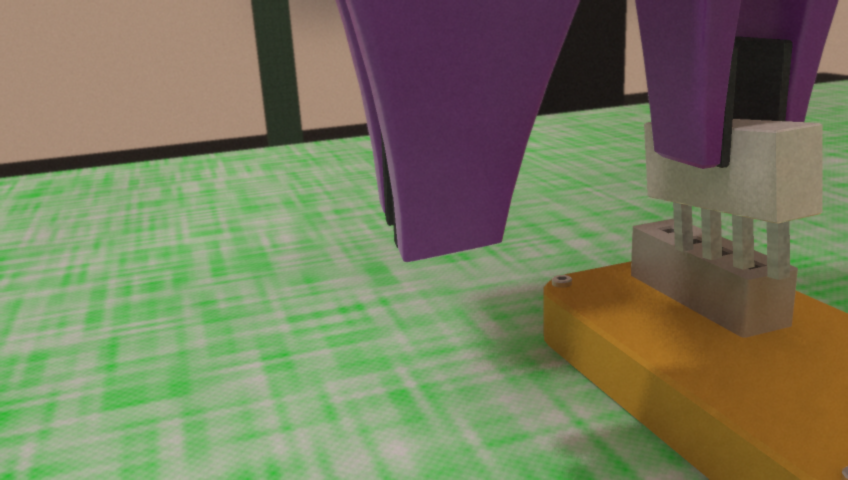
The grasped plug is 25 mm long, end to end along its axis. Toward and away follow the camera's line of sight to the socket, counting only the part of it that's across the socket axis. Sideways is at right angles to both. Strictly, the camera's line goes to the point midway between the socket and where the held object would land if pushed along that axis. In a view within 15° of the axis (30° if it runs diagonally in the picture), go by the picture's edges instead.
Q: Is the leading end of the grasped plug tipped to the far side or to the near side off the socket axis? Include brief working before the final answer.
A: If it were straight, the grasped plug would be seen about 70° from end-on
It's seen about 74° from end-on
Its top leans 74 - 70 = 4° to the far side, so its leading end points to the near side
So: near side
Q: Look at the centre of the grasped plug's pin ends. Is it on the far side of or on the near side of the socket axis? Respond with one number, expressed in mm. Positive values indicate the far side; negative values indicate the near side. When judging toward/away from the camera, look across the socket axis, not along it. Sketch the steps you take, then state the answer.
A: Leading end at [727, 262], socket at [707, 245]
Gap along the axis ≈ 3.0 mm
Pushed straight in, it lands at [726, 277]
Its miss has a component of 30.7 px to the near side
Scale that way ≈ 1.8 px/mm
Offset = 30.7 / 1.8 = 17.1 mm
So: -17.1
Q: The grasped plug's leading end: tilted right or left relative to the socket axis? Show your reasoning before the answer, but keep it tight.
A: Leading end at [727, 262]
10 mm back along its center line: [726, 207]
If it were straight, that would be at [731, 208]
The difference has a component of 5.6 px left
At about 6.13 px/mm, that's 5.6 / 6.13 = 0.9 mm
Its top leans asin(0.9 / 10) = 5° that way, so its leading end points right
So: right
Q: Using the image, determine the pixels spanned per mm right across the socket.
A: 5.3
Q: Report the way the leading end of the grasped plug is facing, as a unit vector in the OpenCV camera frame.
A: [0.11, 0.97, 0.23]
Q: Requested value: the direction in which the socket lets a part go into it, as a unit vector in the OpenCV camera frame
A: [0.05, 0.95, 0.32]
